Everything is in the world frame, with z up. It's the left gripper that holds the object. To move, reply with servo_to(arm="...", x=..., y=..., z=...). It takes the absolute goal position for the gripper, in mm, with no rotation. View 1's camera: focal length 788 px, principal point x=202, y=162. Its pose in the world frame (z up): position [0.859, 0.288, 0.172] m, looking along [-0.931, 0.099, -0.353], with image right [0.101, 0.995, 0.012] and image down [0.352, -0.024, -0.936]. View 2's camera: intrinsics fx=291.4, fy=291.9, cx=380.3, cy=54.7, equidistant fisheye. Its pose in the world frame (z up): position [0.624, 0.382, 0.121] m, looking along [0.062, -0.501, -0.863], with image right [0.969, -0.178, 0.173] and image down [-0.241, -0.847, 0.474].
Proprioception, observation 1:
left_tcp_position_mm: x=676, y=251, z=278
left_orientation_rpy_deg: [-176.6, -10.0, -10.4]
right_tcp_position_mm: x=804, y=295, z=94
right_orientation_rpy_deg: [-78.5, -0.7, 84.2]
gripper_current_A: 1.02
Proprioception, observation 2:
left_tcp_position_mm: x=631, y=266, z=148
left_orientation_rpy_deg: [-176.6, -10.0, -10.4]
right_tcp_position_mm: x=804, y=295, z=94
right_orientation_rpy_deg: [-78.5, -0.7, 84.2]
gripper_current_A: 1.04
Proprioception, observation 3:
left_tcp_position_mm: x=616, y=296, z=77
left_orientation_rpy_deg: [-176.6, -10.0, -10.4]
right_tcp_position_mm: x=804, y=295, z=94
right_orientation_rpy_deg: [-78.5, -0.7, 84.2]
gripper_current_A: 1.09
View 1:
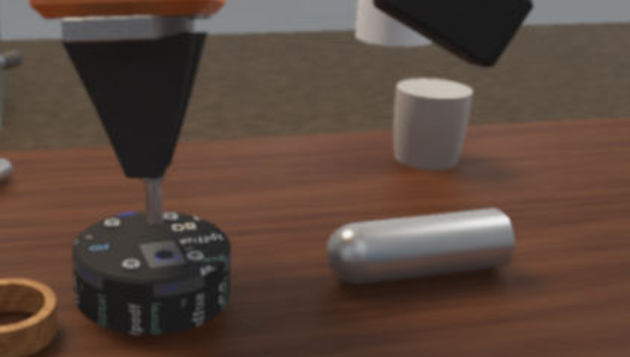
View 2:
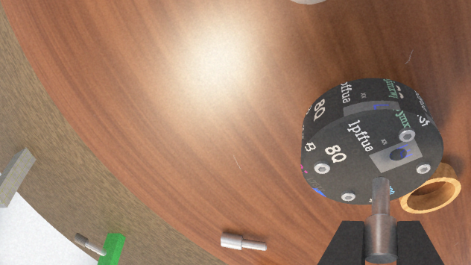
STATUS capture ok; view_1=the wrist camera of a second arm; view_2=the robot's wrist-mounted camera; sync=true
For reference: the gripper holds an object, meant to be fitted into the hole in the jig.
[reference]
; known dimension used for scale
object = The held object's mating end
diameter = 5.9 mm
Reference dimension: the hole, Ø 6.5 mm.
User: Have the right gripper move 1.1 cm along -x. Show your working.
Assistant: Now at x=804, y=295, z=94
Move by x=-11, y=0, z=0
x: 804 - 11 = 793
y: 295 + 0 = 295
z: 94 + 0 = 94
Answer: servo_to(arm="right", x=793, y=295, z=94)

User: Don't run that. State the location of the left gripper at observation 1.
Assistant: x=676, y=251, z=278

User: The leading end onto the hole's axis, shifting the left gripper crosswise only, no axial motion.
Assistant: servo_to(arm="left", x=624, y=299, z=77)
